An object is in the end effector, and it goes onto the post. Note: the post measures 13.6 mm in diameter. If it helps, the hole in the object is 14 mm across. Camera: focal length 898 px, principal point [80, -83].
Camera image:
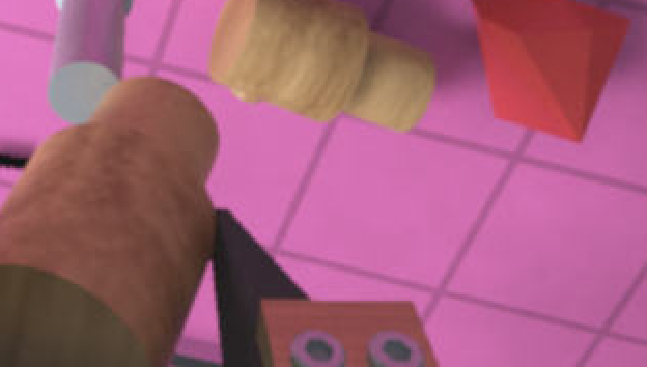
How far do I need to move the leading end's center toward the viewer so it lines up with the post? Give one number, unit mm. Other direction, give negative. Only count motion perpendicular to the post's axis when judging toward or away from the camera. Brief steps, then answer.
Leading end at [157, 129], post at [84, 94]
Gap along the axis ≈ 3.4 mm
Pushed straight on, it lands at [157, 118]
Its miss has a component of 19.9 px away from the viewer
Scale that way ≈ 4.65 px/mm
Offset = 19.9 / 4.65 = 4.3 mm
Answer: 4.3

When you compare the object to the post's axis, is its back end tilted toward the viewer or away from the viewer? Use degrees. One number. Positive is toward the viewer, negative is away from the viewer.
-1

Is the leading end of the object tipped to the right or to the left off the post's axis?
right

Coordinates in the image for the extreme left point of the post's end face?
[47, 92]

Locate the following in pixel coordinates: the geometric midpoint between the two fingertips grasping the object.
[88, 223]

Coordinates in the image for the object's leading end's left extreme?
[98, 115]

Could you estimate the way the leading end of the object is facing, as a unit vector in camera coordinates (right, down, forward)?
[0.36, -0.38, 0.85]

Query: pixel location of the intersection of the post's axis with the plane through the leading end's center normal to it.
[83, 105]
